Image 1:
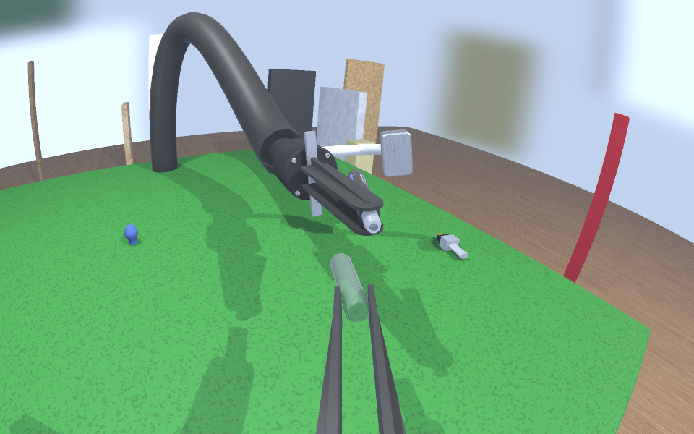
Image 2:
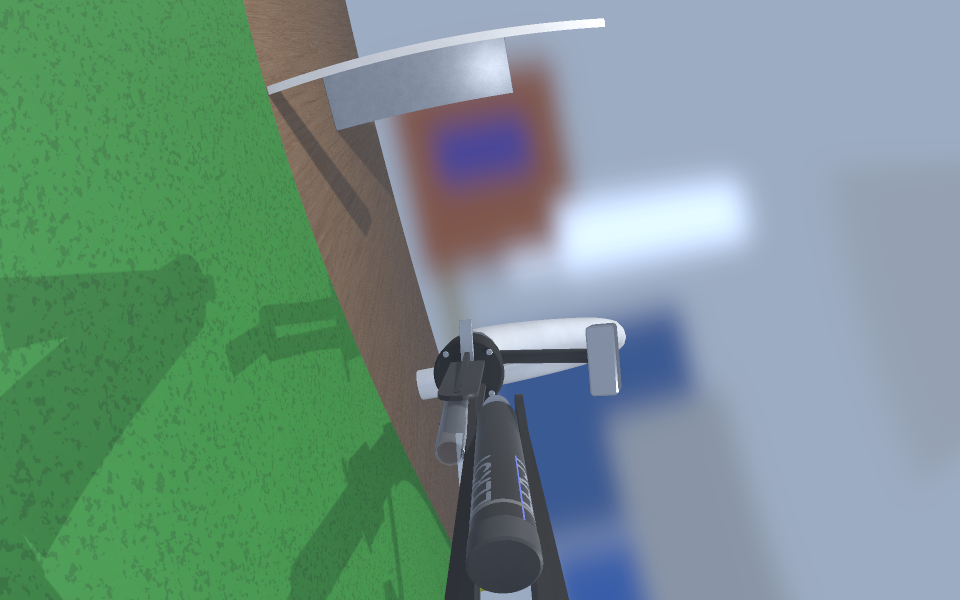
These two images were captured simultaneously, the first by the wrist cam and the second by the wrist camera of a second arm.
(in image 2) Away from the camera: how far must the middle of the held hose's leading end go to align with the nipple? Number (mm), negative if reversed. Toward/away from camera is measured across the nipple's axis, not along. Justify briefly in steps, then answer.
Image 2: leading end at x=449, y=452, nipple at x=496, y=404
Image 1: leading end at x=340, y=261, nipple at x=373, y=227
Let g be the gap along the axis, d the offset away from image 2's camera, and s the offset to the right in image 2
s ≈ -18.3 mm
In image 2 it looks -21.1 mm out along the axis: 0.31 g - 0.94 d - 0.15 s = -21.1
In image 1 it looks 14.2 mm out along the axis: 0.46 g - 0.12 d - 0.88 s = 14.2
Solving: g = 2.7 mm, d = 26.3 mm
=> -26.3
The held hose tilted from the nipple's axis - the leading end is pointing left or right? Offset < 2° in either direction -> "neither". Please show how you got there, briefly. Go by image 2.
Leading end at x=449, y=452
50 mm back along its center line: x=456, y=406
If it were straight, that would be at x=456, y=416
The difference has a component of 1.5 px left
At about 1.8 px/mm, that's 1.5 / 1.8 = 0.8 mm
Its back end leans asin(0.8 / 50) = 1° that way, so its leading end points right
=> neither
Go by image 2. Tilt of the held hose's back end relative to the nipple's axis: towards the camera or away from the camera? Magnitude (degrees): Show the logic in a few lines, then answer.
Leading end at x=449, y=452
50 mm back along its center line: x=456, y=406
If it were straight, that would be at x=456, y=416
The difference has a component of 10.0 px towards the camera
At about 1.68 px/mm, that's 10.0 / 1.68 = 6.0 mm
Its back end leans asin(6.0 / 50) = 7° that way, so its leading end points away from the camera
=> 7° towards
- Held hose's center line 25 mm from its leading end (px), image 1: x=347, y=283
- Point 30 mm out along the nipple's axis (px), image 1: x=382, y=250
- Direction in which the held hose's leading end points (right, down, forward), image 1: [-0.20, -0.39, 0.90]
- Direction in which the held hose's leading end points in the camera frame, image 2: [-0.01, 0.20, -0.98]
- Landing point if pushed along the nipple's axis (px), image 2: x=448, y=455
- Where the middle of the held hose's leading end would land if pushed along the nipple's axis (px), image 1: x=340, y=259
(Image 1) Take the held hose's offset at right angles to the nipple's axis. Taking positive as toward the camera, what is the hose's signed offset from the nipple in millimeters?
-18.2 mm
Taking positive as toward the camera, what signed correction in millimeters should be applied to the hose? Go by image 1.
+18.2 mm
